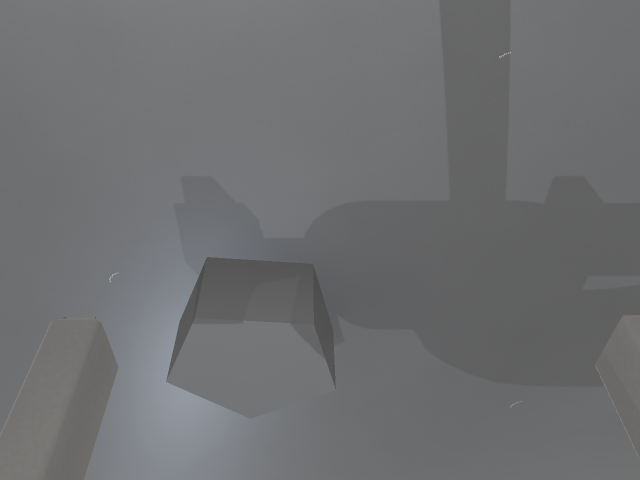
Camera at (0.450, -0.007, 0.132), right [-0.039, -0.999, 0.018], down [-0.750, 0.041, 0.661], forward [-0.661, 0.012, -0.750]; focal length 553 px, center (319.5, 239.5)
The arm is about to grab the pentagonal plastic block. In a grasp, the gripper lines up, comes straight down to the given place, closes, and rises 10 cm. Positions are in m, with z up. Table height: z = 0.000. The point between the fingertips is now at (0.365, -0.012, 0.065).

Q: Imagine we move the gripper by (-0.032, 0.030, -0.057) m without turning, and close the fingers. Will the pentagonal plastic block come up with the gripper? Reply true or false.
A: false

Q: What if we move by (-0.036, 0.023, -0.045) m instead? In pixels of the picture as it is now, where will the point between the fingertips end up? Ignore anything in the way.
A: (269, 297)

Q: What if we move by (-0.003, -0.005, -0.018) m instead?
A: (376, 278)

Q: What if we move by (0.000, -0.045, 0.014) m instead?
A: (629, 389)
